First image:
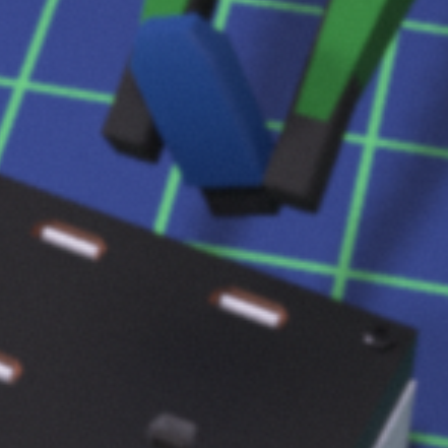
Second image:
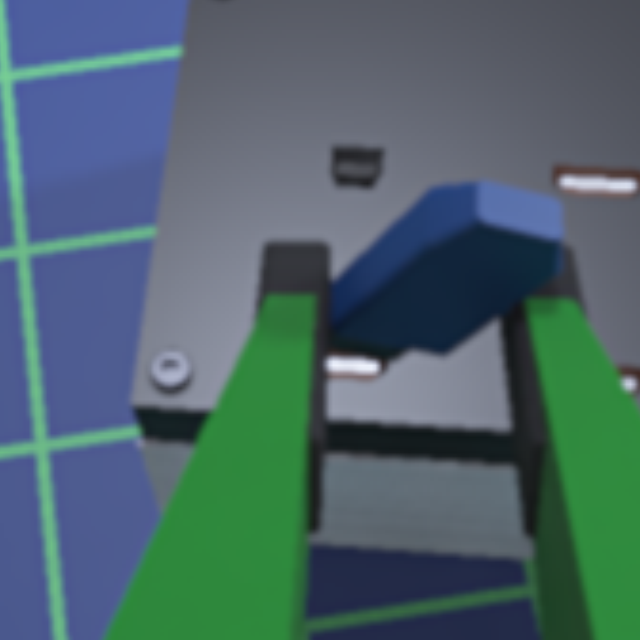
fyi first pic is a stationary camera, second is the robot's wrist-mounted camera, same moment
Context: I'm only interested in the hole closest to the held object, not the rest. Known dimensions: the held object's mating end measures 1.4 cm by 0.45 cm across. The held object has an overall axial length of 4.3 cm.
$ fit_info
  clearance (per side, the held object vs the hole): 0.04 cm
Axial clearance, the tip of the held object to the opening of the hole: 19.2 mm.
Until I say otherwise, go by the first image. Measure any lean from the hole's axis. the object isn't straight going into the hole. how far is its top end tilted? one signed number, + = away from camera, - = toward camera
+10°
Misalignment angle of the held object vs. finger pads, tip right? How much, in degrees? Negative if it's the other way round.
25
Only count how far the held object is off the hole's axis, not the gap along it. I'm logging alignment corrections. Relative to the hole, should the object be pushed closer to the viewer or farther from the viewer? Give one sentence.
It should be pushed closer to the viewer.
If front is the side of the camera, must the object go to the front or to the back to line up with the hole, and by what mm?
To the front, 7 mm.
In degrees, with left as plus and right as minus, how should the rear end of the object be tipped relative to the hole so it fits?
-23°
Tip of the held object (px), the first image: (249, 210)
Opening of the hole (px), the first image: (250, 305)
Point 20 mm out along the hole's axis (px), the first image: (254, 233)
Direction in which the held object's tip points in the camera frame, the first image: [0.39, 0.79, 0.47]
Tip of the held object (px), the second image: (361, 342)
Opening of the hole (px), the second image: (339, 362)
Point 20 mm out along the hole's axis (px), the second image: (339, 302)
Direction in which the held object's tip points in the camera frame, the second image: [-0.40, 0.34, 0.85]
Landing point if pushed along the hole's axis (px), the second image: (360, 398)
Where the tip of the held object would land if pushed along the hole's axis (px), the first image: (245, 279)
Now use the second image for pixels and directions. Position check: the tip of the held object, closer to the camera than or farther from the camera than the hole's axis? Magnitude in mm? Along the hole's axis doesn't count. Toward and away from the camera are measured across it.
Closer, 6 mm
